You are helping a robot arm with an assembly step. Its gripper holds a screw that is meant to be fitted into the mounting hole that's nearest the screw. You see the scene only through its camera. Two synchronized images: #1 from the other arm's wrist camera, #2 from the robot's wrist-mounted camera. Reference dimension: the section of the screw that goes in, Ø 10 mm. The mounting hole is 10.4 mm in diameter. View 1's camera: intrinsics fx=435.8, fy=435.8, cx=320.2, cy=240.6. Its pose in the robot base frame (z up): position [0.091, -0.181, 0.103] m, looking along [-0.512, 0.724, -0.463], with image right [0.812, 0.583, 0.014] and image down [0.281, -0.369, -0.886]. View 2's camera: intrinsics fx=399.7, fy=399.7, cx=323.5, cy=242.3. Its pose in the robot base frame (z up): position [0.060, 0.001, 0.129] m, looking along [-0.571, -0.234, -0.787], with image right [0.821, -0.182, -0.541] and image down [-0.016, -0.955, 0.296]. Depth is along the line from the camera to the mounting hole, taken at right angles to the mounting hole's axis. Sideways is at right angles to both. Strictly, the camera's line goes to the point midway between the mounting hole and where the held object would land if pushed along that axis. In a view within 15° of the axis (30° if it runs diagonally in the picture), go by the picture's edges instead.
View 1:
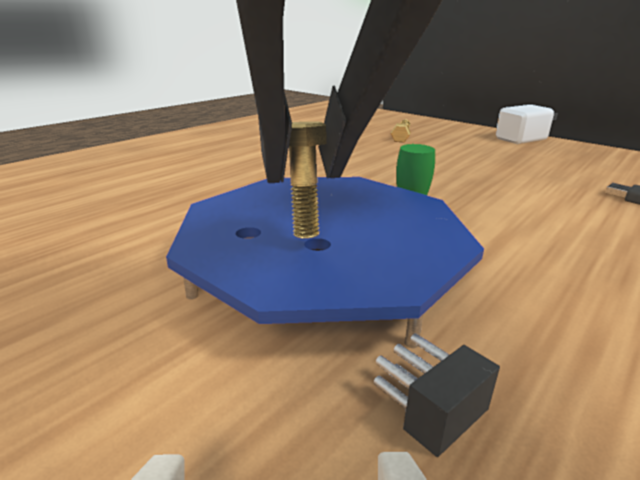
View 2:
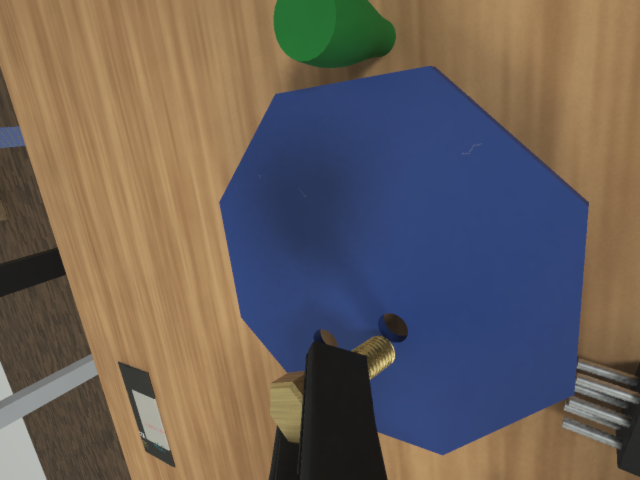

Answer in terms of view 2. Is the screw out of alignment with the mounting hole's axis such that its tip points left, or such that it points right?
right

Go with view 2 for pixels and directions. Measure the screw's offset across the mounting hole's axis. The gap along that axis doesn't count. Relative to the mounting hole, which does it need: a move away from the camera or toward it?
toward

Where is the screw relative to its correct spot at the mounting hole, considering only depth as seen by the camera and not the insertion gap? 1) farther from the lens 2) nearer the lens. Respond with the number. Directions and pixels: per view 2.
1
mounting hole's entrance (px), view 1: (317, 244)
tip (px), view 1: (306, 234)
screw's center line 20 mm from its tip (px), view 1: (304, 182)
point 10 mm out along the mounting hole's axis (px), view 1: (317, 221)
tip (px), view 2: (382, 349)
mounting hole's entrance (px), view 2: (392, 328)
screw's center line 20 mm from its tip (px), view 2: (342, 377)
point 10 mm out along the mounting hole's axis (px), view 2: (379, 343)
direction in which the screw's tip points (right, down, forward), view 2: [0.66, -0.19, 0.72]
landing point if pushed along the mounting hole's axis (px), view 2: (389, 340)
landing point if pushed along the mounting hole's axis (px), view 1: (306, 247)
